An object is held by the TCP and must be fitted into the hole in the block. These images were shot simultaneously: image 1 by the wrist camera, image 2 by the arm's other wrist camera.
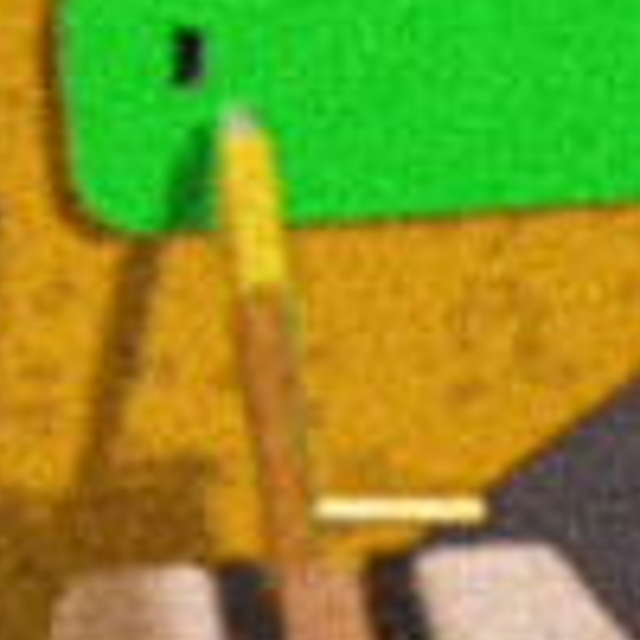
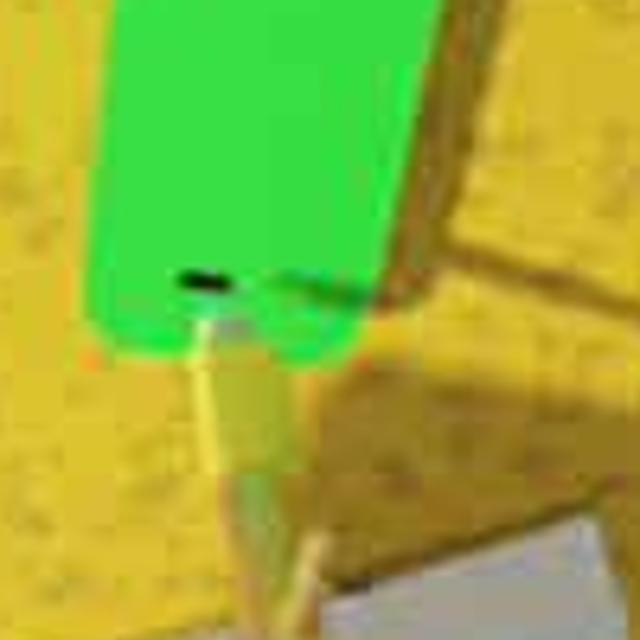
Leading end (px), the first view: (232, 130)
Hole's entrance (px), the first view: (186, 57)
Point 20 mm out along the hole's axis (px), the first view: (230, 219)
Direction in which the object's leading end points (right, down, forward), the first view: [0.01, -0.58, 0.81]
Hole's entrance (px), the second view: (206, 282)
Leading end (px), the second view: (227, 317)
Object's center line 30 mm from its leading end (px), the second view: (278, 596)
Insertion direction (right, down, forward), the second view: [0.03, -0.57, 0.82]
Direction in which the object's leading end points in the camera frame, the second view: [-0.04, -0.63, 0.78]
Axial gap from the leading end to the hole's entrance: 0.0081 m
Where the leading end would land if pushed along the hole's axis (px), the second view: (222, 263)
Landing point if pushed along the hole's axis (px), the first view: (214, 68)
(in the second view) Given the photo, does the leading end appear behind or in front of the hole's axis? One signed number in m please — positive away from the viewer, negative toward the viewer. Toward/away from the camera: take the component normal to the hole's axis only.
-0.0017
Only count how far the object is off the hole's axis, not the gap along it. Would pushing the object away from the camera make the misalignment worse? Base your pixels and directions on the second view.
No
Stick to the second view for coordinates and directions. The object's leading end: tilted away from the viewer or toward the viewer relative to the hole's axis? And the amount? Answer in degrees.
Toward, 5°
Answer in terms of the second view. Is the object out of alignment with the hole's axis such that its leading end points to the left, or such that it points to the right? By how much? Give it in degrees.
Left, 3°
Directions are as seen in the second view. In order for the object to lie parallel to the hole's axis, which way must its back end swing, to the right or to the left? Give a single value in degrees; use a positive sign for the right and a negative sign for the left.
-3
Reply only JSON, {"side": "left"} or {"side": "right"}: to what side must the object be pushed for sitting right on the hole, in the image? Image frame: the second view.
{"side": "left"}
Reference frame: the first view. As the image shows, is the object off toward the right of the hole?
Yes
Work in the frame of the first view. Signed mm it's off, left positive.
-1.7 mm
